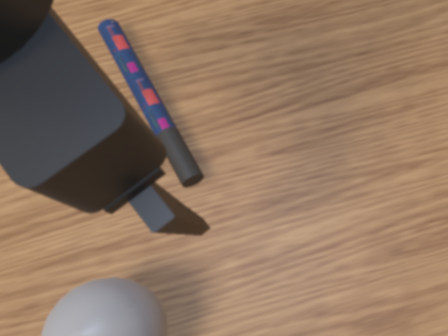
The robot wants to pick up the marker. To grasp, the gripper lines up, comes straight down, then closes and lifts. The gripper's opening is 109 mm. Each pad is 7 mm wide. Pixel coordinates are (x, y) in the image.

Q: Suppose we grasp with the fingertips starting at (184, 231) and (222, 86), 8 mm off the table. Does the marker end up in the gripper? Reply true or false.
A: false
